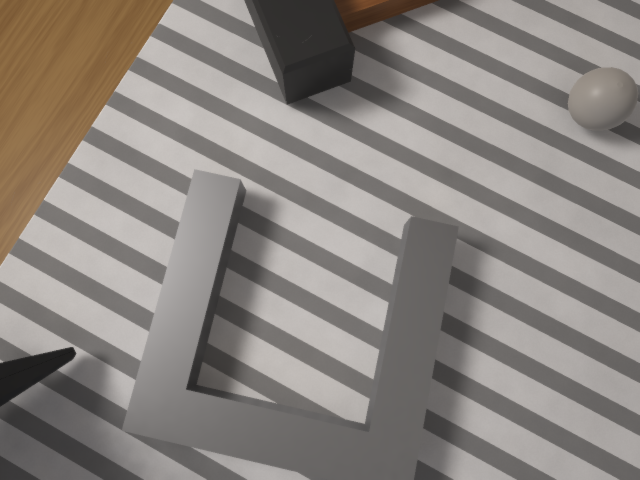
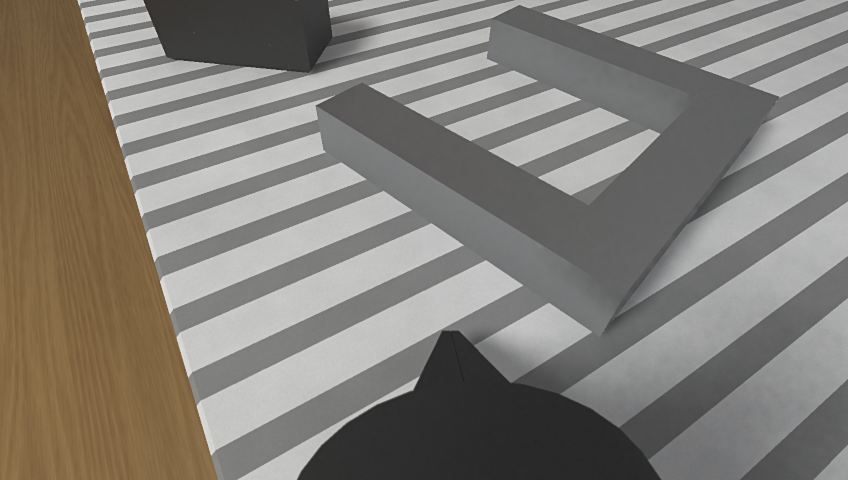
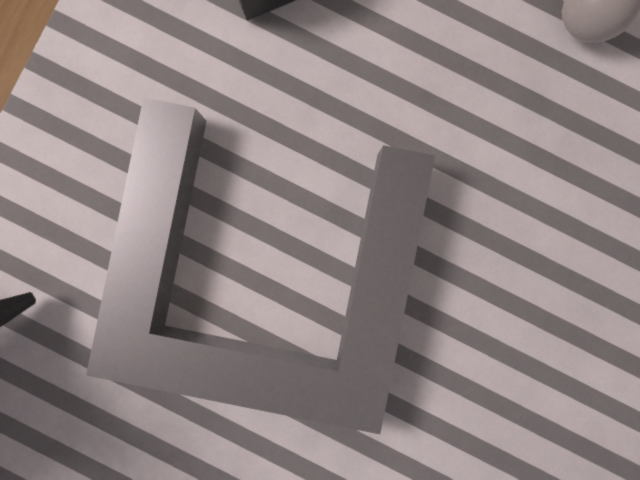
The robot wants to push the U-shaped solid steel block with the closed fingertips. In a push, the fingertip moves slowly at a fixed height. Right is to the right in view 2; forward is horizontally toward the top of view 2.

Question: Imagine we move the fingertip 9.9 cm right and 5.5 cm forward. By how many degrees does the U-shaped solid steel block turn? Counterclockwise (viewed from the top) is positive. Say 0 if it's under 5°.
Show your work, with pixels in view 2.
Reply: The push goes from (449, 347) to (683, 229).
In view 2, it goes mostly right.
The center of mass is at (576, 137).
The push's line passes below the center of mass.
Pushing right, below the center of mass, turns it counterclockwise.
Answer: 21
